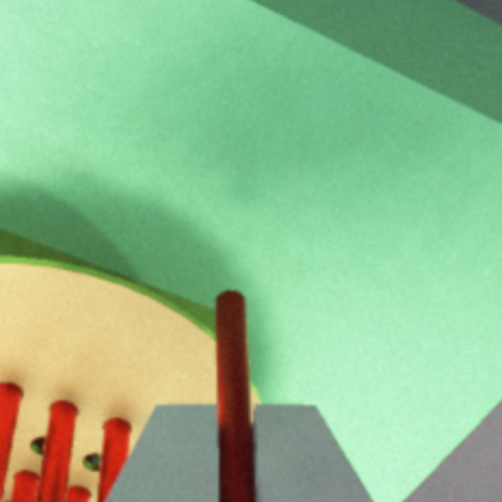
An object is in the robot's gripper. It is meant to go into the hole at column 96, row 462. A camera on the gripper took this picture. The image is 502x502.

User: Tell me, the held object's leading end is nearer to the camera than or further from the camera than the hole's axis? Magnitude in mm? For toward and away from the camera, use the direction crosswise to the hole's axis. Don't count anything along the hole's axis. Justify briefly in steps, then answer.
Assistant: Leading end at (230, 300), hole at (96, 462)
Gap along the axis ≈ 1.3 mm
Pushed straight in, it lands at (230, 294)
Its miss has a component of 172.8 px nearer to the camera
Scale that way ≈ 4.64 px/mm
Offset = 172.8 / 4.64 = 37.2 mm
So: 37.2 mm nearer
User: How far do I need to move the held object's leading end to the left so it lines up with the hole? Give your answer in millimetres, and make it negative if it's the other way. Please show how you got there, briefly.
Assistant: Leading end at (230, 300), hole at (96, 462)
Gap along the axis ≈ 1.3 mm
Pushed straight in, it lands at (230, 294)
Its miss has a component of 124.7 px to the right
Scale that way ≈ 6.41 px/mm
Offset = 124.7 / 6.41 = 19.5 mm
So: 19.5
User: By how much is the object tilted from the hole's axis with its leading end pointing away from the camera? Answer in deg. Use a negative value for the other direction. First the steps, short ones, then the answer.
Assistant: Leading end at (230, 300)
30 mm back along its center line: (235, 456)
If it were straight, that would be at (235, 456)
The difference has a component of 0.0 px further from the camera
At about 5.65 px/mm, that's 0.0 / 5.65 = 0.0 mm
Its back end leans asin(0.0 / 30) = 0° that way
So: 0
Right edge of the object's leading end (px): (246, 301)
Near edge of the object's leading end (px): (231, 287)
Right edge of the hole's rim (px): (111, 463)
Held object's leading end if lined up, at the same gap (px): (96, 468)
